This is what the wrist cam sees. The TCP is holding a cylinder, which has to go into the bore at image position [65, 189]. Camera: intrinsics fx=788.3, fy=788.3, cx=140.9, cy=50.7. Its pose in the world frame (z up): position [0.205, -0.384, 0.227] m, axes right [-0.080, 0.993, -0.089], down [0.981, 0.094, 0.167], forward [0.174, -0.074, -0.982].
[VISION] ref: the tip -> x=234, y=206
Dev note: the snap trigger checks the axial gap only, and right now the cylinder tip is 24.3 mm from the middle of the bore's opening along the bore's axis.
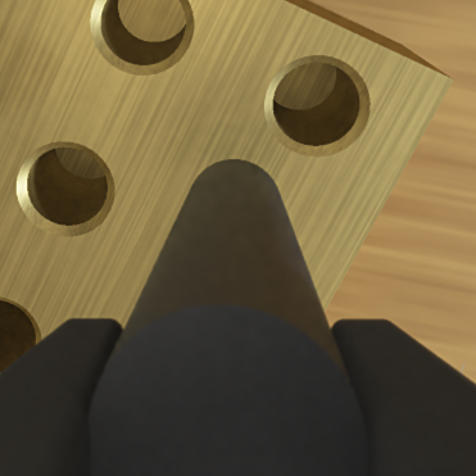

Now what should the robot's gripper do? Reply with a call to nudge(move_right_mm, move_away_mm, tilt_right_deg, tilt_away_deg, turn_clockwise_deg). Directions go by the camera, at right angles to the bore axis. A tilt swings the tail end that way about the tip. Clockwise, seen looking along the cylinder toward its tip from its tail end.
nudge(-36.8, 15.2, 5, 11, 0)

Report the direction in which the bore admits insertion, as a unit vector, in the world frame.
[0.00, 0.00, -1.00]

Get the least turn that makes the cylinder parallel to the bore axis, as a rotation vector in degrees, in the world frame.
[-3, 12, 0]

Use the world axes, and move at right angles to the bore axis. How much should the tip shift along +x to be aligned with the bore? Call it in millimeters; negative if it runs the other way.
9

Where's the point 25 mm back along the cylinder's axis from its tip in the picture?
x=233, y=228

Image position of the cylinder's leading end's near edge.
x=246, y=160

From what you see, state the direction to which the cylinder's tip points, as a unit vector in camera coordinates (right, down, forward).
[0.12, 0.04, 0.99]

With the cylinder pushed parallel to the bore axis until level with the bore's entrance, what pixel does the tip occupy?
x=231, y=168

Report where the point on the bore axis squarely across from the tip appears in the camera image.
x=44, y=229

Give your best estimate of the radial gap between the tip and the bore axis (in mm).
40
